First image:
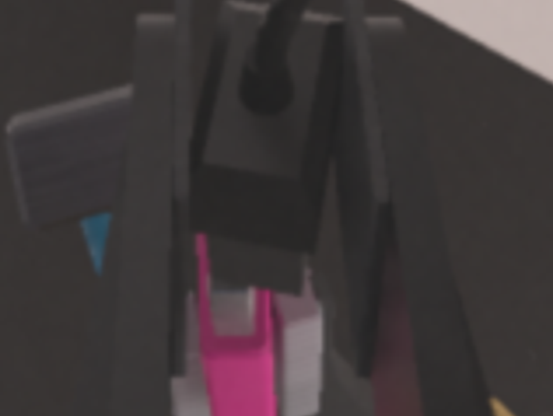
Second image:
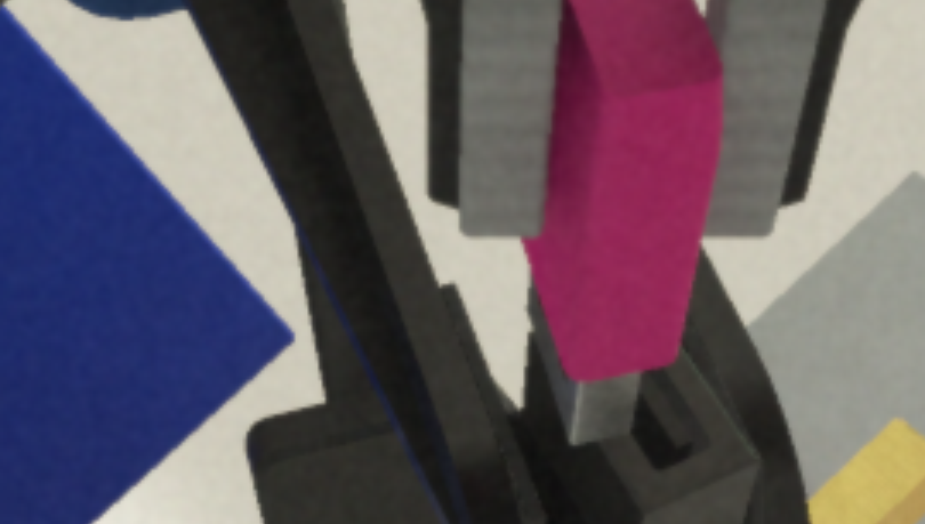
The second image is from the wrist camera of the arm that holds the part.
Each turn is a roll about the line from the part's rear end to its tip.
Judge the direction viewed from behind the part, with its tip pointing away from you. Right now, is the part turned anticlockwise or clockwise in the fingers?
Anticlockwise
